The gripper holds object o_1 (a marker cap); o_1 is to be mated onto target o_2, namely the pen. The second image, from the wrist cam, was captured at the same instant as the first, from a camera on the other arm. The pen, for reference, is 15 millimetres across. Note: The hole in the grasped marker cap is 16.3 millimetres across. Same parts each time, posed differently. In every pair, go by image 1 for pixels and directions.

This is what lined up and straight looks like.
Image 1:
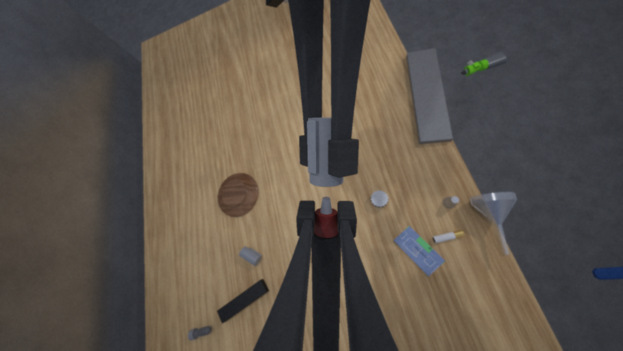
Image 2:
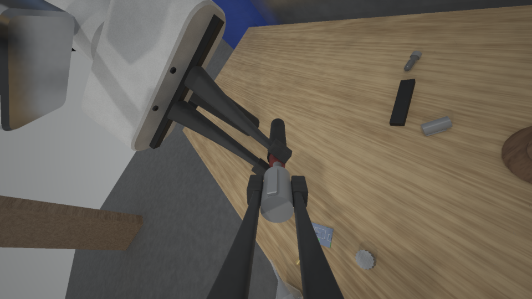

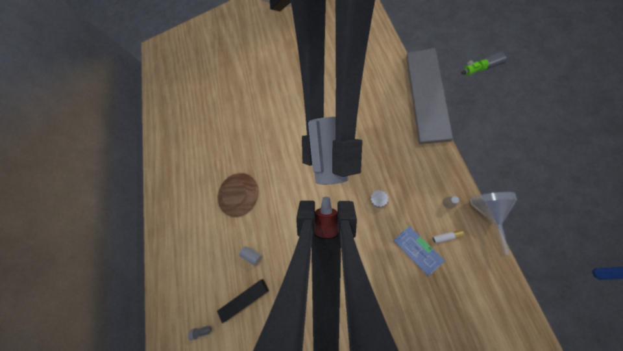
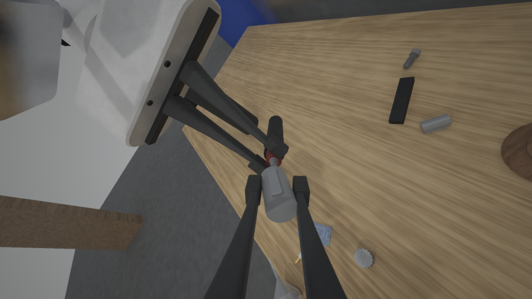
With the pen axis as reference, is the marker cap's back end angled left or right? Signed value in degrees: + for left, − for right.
5
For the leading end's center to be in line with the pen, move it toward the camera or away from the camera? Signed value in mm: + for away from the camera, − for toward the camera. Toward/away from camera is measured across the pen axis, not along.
-2.7

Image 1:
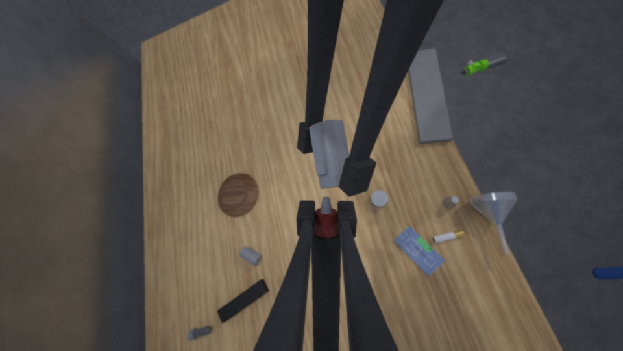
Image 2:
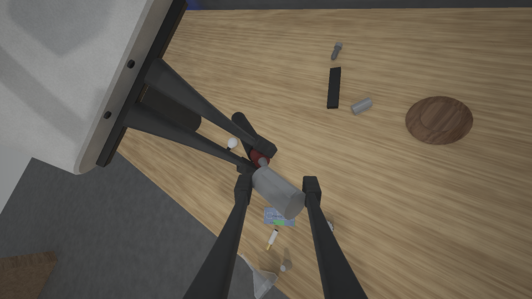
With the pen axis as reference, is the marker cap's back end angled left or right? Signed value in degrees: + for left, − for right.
10
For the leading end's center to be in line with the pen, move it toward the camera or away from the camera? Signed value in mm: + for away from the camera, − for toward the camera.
2.3

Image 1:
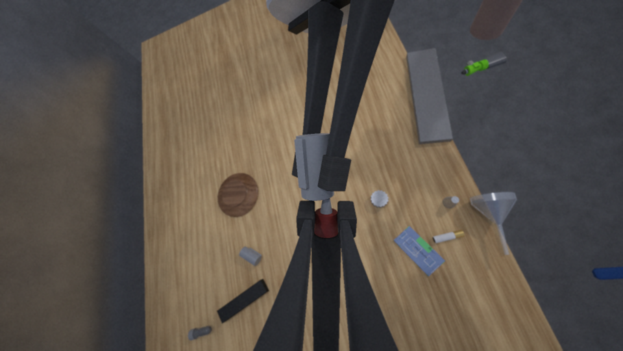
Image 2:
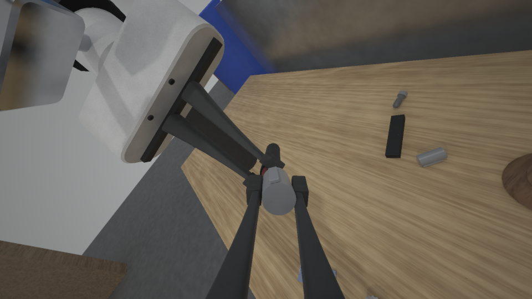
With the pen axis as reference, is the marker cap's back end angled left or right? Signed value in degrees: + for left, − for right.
4
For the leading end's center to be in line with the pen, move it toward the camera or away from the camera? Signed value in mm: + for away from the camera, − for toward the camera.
-2.5

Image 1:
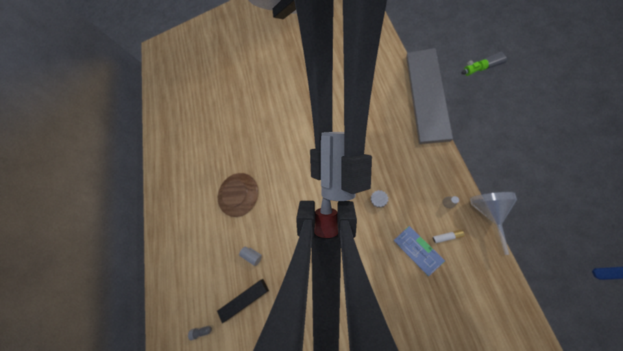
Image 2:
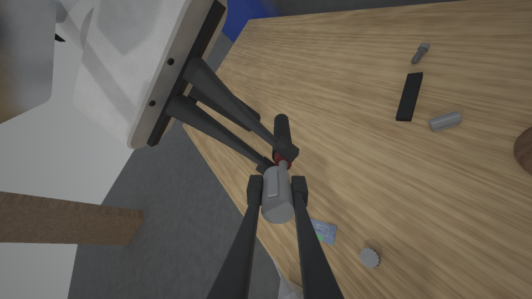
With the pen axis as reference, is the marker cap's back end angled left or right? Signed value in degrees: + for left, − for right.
0
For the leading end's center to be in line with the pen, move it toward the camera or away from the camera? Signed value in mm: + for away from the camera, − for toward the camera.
1.0
